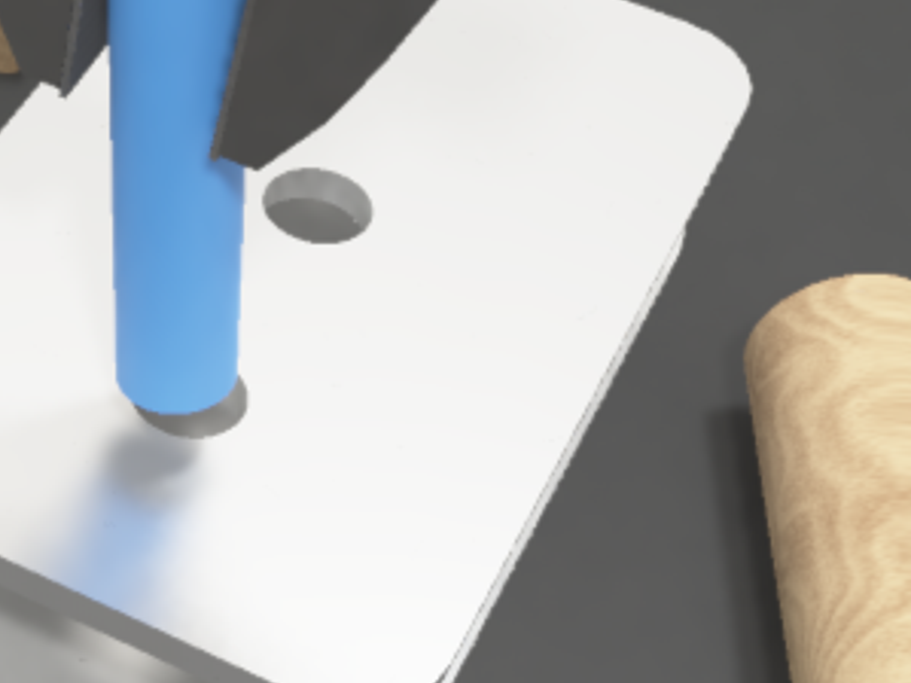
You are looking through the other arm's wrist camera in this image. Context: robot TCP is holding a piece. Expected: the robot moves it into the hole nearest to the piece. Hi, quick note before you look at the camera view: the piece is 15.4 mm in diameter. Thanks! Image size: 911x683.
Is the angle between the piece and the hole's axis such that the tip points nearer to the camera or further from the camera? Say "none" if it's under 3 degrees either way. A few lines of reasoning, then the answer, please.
If it were straight, the piece would be seen about 45° from end-on
It's seen about 49° from end-on
Its tail end leans 49 - 45 = 4° further from the camera, so its tip points nearer to the camera
Answer: nearer
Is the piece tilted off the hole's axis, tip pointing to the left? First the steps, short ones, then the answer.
Tip at [176, 372]
50 mm back along its center line: [179, 18]
If it were straight, that would be at [246, 40]
The difference has a component of 70.5 px to the left
At about 9.32 px/mm, that's 70.5 / 9.32 = 7.6 mm
Its tail end leans asin(7.6 / 50) = 9° that way, so its tip points to the right
Answer: no
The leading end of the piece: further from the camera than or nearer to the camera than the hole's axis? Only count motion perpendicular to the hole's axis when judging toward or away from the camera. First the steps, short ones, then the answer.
Tip at [176, 372], hole at [189, 393]
Gap along the axis ≈ 9.0 mm
Pushed straight in, it lands at [165, 421]
Its miss has a component of 31.5 px nearer to the camera
Scale that way ≈ 5.58 px/mm
Offset = 31.5 / 5.58 = 5.6 mm
Answer: nearer
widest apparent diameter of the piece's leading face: 122 px
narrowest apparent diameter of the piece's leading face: 81 px
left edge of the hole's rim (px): [130, 382]
